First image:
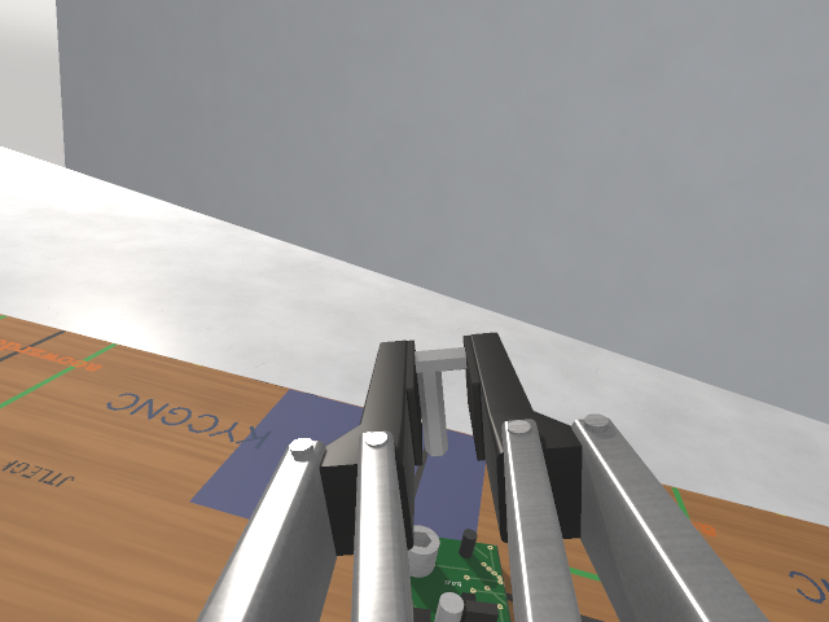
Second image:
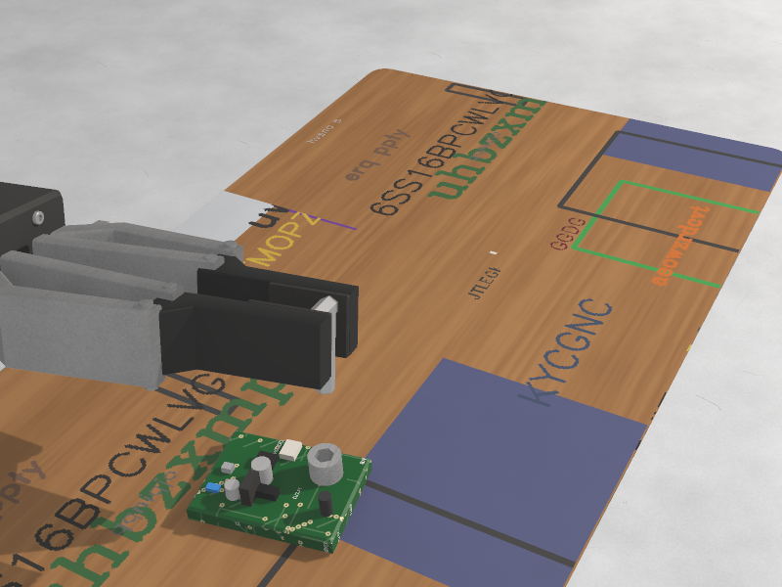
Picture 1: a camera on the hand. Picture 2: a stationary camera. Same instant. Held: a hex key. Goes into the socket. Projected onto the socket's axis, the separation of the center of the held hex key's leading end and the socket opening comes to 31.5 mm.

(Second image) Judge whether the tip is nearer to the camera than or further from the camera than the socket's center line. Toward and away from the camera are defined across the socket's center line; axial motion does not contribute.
nearer

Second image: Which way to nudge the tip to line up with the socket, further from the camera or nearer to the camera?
further

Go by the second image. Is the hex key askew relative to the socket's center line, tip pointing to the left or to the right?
left

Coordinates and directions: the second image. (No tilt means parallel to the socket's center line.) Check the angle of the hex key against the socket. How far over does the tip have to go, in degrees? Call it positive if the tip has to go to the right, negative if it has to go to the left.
+6°

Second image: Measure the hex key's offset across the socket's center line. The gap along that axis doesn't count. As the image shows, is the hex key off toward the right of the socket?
Yes

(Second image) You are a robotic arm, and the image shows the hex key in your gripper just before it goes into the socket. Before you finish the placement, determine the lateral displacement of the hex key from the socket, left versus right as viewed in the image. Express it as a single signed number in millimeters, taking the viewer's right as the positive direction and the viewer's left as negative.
+2.8 mm

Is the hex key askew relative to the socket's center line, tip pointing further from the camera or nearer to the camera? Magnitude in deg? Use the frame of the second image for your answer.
nearer, 14°

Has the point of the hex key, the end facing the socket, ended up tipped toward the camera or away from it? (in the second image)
Toward the camera
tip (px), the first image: (437, 450)
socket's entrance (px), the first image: (420, 539)
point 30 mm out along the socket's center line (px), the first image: (438, 461)
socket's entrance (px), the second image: (324, 455)
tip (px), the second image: (324, 390)
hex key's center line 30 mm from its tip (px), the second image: (325, 309)
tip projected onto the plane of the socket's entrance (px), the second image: (332, 455)
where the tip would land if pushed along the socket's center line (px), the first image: (419, 532)
